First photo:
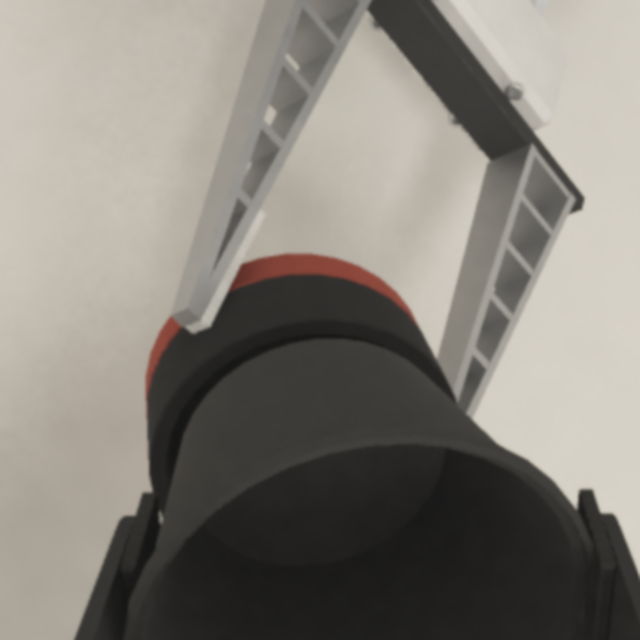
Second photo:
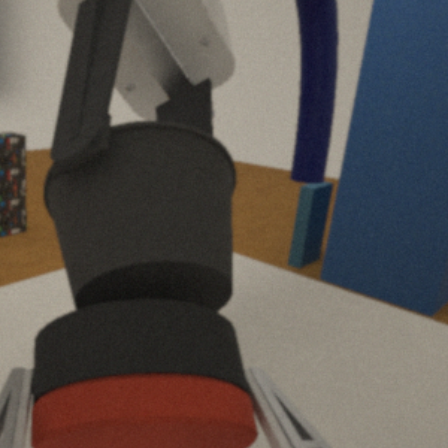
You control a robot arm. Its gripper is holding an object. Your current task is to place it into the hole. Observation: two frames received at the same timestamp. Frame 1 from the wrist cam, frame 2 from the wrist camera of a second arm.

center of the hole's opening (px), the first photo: (310,458)
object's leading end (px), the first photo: (317,458)
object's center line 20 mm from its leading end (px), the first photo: (341,538)
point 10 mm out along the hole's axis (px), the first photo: (319,493)
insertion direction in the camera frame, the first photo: [-0.21, -0.44, 0.88]
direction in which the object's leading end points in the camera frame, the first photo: [-0.21, -0.44, 0.87]
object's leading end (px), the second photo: (152,301)
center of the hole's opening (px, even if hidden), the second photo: (133,342)
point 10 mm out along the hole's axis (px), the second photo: (130,309)
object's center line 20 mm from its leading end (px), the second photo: (144,241)
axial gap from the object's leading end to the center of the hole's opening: 10.5 mm
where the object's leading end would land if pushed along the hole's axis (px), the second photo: (156,336)
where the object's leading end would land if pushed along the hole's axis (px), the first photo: (307,423)

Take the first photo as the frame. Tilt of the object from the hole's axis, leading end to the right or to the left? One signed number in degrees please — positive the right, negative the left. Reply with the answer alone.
0

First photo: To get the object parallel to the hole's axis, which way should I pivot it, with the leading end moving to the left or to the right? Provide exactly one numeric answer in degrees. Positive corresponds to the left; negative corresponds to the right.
0

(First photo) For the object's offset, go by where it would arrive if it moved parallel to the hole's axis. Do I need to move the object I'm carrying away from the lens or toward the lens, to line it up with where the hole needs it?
I need to move it away from the lens.

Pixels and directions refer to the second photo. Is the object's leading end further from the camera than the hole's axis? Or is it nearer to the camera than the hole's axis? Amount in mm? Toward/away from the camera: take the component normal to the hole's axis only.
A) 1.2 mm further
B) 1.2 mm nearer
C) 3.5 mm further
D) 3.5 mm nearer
D

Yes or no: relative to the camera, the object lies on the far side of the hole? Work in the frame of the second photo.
No
